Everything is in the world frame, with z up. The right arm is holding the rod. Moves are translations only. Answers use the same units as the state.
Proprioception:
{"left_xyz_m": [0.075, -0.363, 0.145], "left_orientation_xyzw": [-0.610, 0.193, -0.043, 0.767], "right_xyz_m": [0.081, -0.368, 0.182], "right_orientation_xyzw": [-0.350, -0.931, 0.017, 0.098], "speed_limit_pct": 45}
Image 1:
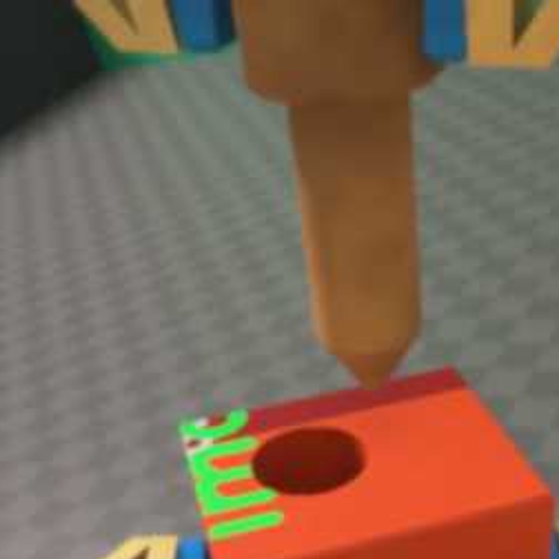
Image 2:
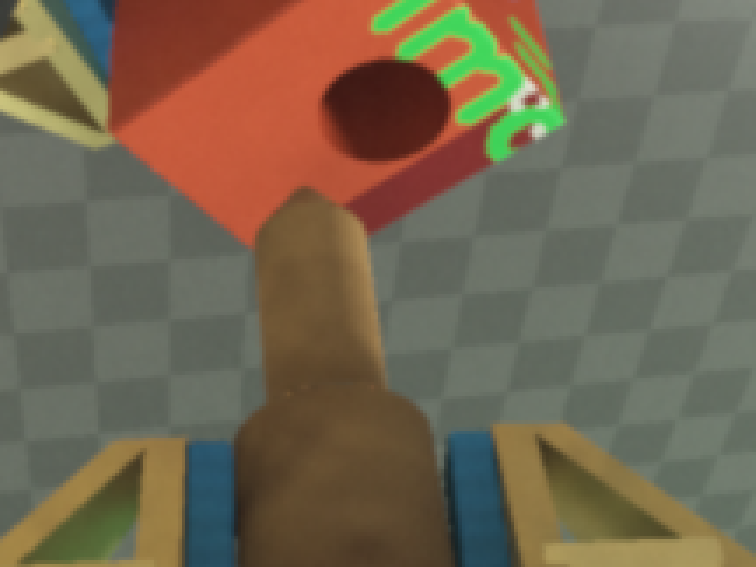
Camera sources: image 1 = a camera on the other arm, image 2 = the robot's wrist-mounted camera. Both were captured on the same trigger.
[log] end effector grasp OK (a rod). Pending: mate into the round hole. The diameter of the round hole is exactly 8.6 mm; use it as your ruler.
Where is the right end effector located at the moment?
[0.081, -0.368, 0.182]
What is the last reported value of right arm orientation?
[-0.350, -0.931, 0.017, 0.098]
